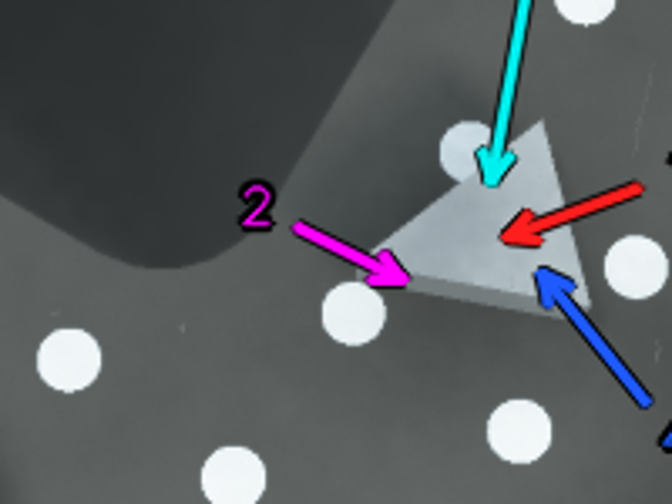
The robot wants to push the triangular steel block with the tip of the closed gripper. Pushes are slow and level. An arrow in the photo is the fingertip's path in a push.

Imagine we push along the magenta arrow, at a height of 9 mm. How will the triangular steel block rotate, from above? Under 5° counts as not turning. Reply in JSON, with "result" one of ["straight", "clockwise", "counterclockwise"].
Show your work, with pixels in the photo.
The push goes from (298, 227) to (401, 279).
In the photo, it goes mostly right.
The center of mass is at (492, 239).
The push's line passes below the center of mass.
Pushing right, below the center of mass, turns it counterclockwise.
Answer: {"result": "counterclockwise"}
